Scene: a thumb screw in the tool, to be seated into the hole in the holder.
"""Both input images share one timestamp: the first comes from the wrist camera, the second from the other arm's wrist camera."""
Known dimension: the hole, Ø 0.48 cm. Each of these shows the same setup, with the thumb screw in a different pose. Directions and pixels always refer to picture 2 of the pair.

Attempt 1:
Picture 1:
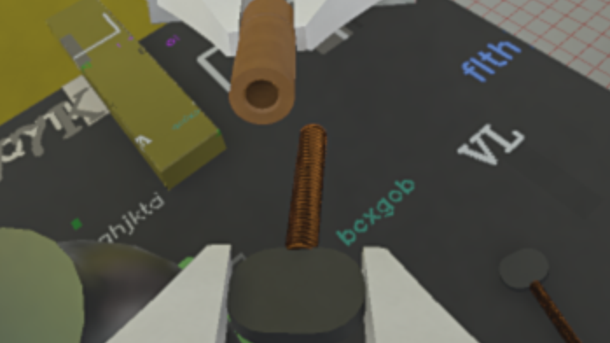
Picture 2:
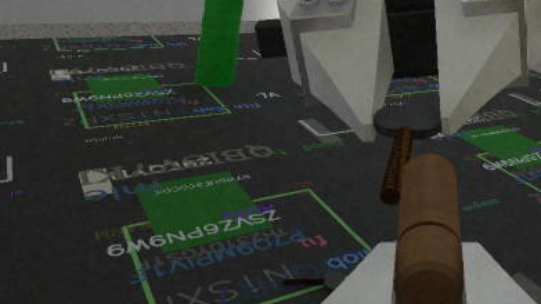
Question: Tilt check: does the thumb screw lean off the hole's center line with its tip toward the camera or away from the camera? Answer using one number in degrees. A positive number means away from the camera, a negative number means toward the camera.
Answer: -3
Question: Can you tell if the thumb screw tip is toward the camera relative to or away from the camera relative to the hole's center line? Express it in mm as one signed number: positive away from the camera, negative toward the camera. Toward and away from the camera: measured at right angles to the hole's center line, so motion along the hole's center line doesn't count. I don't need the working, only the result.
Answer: 6.0
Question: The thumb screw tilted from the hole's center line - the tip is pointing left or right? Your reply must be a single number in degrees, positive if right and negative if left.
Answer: -5

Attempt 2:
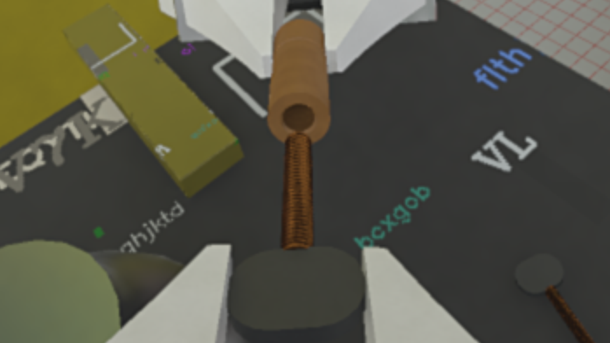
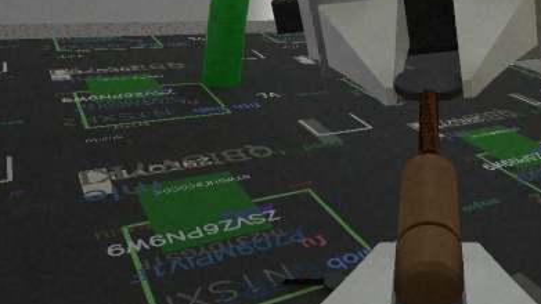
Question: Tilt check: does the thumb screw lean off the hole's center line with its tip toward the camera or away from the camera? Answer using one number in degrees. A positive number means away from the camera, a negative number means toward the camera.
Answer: 0
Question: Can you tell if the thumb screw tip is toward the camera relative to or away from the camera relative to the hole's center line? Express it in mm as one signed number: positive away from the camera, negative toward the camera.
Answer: 0.0
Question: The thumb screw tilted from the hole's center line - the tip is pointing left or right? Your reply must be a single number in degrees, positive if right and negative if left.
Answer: 0

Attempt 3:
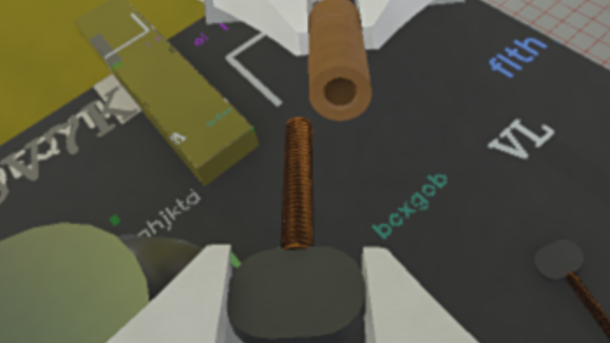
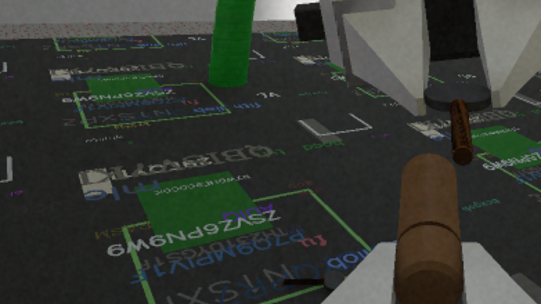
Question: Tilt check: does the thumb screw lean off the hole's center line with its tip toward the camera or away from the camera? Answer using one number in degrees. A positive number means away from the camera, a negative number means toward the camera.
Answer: -7
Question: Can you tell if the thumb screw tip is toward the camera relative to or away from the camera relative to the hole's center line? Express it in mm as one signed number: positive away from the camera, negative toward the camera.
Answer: 0.9
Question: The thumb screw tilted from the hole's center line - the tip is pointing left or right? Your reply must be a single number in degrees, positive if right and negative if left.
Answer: -1

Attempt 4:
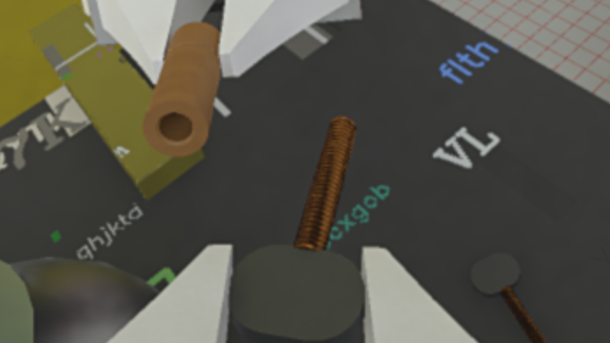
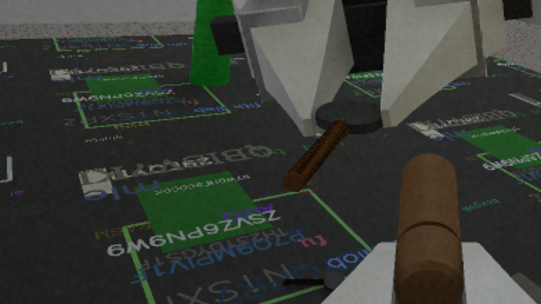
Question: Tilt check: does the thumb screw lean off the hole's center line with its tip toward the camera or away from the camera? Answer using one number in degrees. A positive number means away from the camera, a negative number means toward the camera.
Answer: -4
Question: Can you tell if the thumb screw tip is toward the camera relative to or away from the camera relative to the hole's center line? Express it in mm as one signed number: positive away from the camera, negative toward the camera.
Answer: 6.0
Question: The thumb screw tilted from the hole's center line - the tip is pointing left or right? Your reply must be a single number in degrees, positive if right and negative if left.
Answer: -16

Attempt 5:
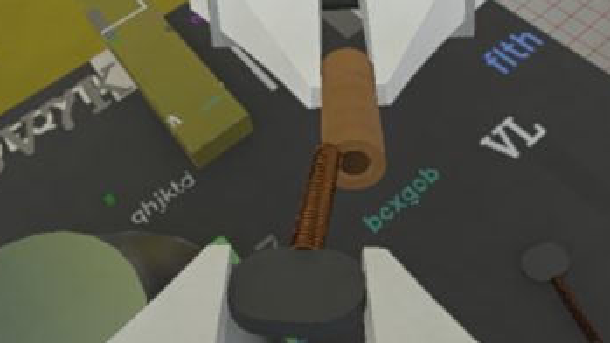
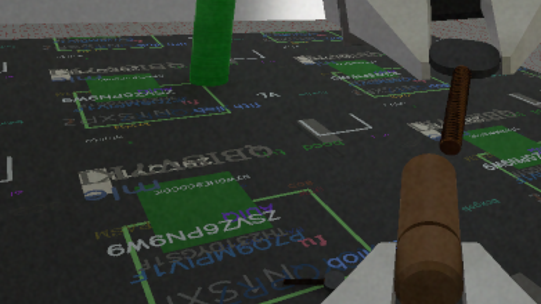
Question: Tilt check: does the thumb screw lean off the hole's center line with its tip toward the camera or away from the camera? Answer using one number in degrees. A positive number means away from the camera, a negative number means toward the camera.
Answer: 9
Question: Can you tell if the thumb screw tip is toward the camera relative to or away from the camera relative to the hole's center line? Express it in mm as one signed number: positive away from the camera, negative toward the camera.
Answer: -4.1
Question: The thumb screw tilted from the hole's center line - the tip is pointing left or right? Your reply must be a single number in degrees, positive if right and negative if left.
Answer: -9
